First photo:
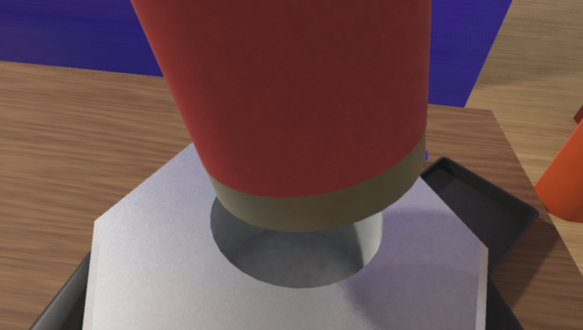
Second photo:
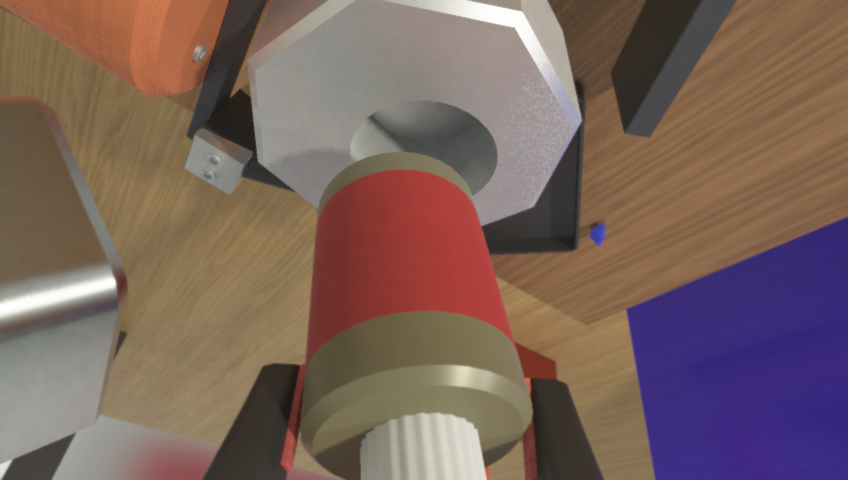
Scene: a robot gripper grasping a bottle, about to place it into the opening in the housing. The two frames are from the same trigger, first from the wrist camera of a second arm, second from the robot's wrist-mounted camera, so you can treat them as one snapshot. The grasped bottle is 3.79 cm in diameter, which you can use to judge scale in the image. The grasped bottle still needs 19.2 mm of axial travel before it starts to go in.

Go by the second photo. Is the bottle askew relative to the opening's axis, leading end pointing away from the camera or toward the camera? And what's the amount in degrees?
11 degrees away
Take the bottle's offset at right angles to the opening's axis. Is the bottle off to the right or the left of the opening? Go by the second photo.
It's off to the left.
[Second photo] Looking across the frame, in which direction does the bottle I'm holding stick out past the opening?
To the left.
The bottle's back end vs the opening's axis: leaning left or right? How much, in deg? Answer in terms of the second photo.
8 degrees right
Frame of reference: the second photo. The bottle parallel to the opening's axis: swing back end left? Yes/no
Yes
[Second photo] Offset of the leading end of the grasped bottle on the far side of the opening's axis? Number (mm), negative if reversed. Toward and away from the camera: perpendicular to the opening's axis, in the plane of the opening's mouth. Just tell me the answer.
0
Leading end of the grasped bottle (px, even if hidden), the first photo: [315, 160]
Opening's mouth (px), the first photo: [297, 210]
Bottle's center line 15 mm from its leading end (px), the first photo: [301, 86]
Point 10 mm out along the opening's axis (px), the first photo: [299, 178]
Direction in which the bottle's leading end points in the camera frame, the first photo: [0.19, 0.79, 0.58]
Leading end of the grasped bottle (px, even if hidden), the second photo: [396, 213]
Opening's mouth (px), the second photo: [423, 160]
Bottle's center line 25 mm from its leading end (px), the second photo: [404, 288]
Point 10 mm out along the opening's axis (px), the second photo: [421, 187]
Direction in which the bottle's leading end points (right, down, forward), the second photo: [-0.11, -0.67, 0.74]
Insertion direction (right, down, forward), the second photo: [0.04, -0.80, 0.60]
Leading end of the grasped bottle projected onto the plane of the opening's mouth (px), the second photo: [402, 158]
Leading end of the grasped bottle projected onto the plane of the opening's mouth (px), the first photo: [308, 228]
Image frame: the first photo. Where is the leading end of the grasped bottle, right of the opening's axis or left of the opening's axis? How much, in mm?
3 mm right
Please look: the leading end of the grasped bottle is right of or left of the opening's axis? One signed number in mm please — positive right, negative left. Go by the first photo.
3
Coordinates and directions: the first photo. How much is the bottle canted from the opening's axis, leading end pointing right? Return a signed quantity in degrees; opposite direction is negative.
14
